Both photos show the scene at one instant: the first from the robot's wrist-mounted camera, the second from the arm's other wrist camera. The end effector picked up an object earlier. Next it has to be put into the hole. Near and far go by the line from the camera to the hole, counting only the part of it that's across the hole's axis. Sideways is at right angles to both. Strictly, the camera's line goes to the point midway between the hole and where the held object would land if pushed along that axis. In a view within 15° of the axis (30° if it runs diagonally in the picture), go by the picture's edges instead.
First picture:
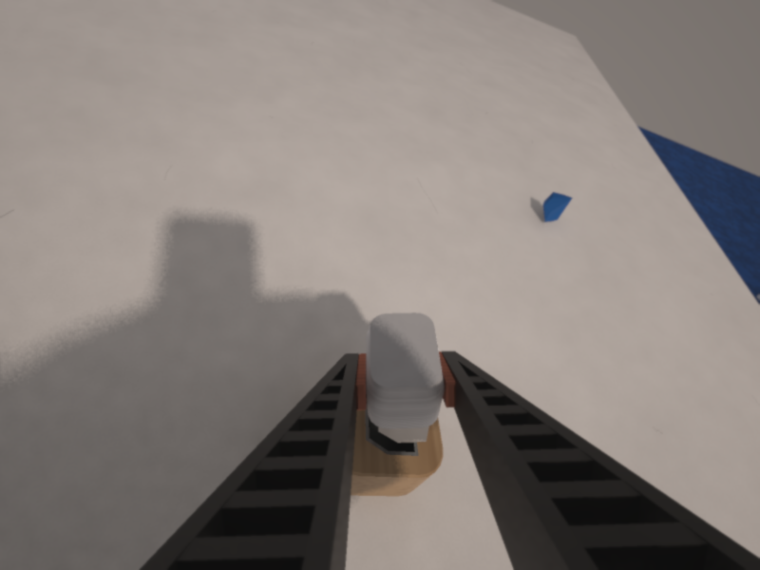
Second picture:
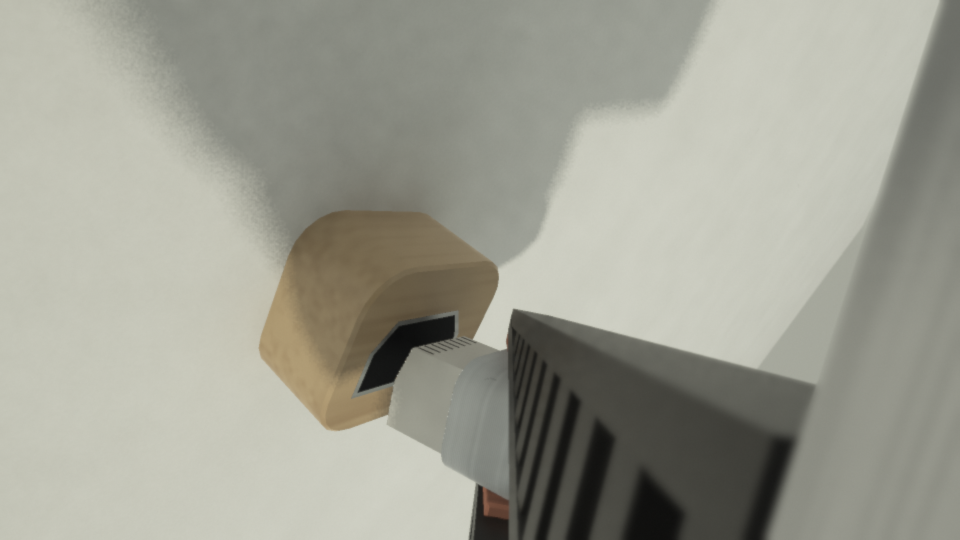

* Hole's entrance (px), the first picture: [389, 414]
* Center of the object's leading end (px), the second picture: [432, 375]
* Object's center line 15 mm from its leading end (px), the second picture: [498, 405]
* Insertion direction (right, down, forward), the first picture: [-0.28, 0.66, 0.70]
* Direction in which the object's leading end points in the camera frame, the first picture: [0.01, 0.70, 0.71]
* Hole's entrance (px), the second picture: [414, 350]

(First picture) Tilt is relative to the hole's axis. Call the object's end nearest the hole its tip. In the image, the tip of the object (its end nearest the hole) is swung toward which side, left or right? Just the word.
right

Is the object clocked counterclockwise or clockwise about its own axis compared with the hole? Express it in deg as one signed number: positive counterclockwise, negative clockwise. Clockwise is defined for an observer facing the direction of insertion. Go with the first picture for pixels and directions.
-2

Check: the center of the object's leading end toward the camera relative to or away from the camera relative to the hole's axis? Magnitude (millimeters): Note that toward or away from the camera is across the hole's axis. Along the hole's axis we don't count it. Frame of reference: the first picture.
Away, 1 mm
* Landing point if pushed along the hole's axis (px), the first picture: [394, 414]
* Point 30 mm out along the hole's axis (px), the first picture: [423, 366]
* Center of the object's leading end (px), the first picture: [400, 406]
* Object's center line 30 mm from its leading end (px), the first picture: [403, 350]
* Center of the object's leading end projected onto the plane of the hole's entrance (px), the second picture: [411, 356]

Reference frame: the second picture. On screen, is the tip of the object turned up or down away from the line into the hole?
down
